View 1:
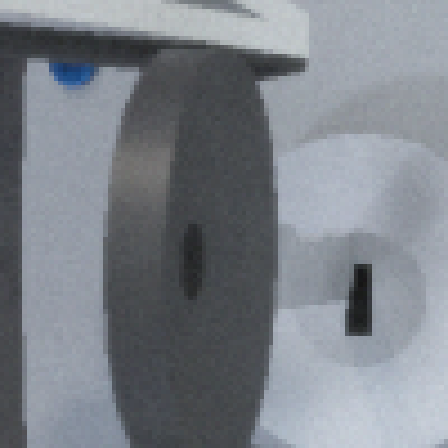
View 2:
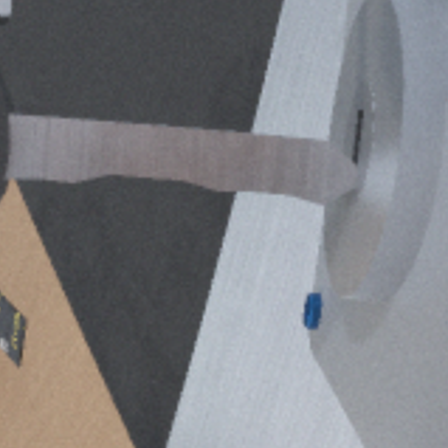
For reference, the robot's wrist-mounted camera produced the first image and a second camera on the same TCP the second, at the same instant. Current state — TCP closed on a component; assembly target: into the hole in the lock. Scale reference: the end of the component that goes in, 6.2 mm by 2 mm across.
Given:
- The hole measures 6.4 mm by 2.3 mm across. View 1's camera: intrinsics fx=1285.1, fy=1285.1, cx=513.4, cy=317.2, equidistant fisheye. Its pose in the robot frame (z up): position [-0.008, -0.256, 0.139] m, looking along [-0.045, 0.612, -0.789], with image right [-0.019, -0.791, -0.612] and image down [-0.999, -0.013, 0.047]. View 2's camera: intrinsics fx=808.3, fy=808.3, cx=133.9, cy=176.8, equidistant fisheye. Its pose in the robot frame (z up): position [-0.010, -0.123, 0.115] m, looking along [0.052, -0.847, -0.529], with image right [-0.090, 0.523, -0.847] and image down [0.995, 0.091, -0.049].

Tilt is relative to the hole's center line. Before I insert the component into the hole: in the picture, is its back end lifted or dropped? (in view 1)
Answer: Lifted

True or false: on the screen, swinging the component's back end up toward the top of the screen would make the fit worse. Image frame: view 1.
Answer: True

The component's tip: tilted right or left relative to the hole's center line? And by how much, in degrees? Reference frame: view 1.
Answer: left, 1°

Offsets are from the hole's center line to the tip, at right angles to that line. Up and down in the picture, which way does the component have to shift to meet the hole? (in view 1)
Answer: Down

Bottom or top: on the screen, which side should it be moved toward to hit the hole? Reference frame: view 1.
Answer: bottom

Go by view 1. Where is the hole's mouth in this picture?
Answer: [358, 299]

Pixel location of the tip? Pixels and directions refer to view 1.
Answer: [343, 265]

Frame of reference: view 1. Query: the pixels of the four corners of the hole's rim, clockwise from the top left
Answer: [346, 263], [371, 263], [371, 335], [346, 335]

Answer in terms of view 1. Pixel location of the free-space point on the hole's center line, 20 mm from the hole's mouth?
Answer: [310, 314]

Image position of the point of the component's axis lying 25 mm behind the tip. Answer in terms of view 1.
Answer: [280, 263]

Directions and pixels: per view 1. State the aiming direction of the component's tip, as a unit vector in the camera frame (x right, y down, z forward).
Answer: [0.05, -0.04, 1.00]

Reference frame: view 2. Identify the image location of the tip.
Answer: [354, 175]

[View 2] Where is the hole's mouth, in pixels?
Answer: [357, 143]

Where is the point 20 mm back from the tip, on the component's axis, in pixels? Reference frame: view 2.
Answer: [143, 157]

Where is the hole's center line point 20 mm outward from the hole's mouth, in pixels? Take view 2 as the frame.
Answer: [149, 118]

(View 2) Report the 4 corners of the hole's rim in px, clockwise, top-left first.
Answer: [358, 109], [364, 109], [355, 177], [350, 175]

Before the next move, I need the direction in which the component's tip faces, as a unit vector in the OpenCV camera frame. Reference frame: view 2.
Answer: [0.99, 0.08, -0.06]

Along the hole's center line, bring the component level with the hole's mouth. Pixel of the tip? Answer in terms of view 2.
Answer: [356, 175]

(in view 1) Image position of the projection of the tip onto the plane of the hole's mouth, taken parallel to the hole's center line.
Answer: [343, 265]
